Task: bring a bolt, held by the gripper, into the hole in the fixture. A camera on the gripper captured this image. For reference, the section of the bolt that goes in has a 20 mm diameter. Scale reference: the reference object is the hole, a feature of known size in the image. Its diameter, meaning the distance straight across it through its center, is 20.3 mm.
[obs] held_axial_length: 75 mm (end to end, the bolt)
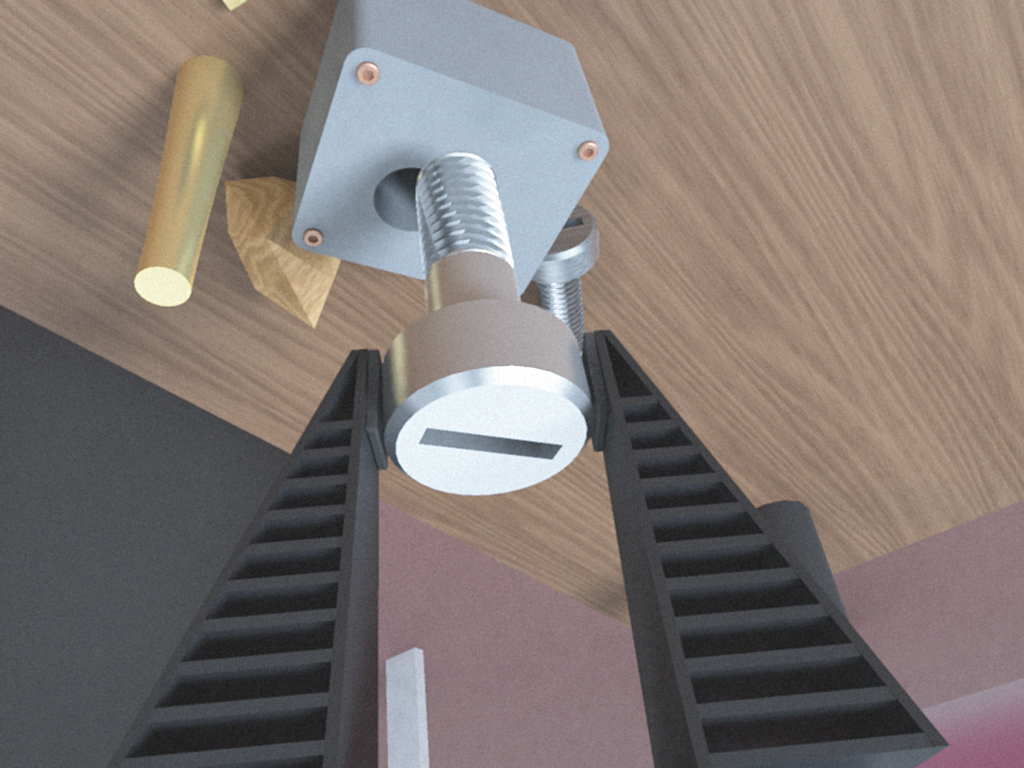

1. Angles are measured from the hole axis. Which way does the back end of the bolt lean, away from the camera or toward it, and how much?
Away from the camera, 2 degrees.
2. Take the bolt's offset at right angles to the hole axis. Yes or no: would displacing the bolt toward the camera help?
No
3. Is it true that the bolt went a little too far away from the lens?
No
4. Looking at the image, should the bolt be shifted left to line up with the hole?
Yes
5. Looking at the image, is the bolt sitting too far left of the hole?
No
